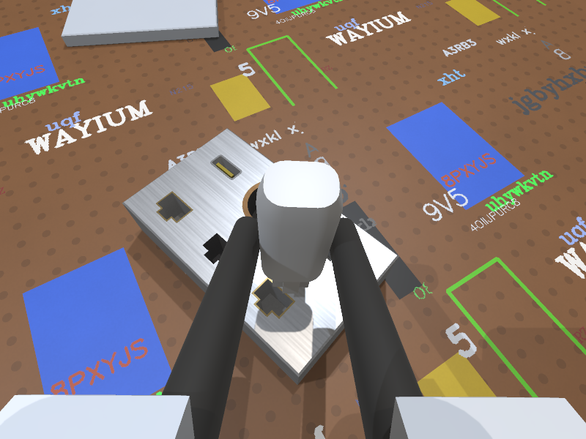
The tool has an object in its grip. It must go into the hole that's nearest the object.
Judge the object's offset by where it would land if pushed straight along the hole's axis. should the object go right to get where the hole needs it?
no

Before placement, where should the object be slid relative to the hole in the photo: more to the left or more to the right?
It should be slid more to the left.

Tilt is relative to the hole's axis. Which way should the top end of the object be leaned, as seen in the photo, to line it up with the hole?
Left

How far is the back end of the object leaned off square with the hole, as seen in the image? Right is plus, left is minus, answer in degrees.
2°

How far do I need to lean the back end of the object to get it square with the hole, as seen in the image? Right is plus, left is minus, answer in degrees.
-2°

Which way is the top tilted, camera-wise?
Toward the camera.

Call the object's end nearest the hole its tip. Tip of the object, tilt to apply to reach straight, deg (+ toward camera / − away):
2°

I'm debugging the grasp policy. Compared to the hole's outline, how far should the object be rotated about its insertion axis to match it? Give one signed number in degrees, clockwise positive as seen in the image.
42°

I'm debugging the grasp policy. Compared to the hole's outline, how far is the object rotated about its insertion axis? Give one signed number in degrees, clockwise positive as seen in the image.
-42°

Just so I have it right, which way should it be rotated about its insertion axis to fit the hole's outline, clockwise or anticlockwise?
Clockwise

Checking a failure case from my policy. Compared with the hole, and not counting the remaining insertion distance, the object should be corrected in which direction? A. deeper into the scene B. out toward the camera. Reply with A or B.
B

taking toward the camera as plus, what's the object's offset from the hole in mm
-4.2 mm

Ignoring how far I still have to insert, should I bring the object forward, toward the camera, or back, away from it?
I should bring it forward.
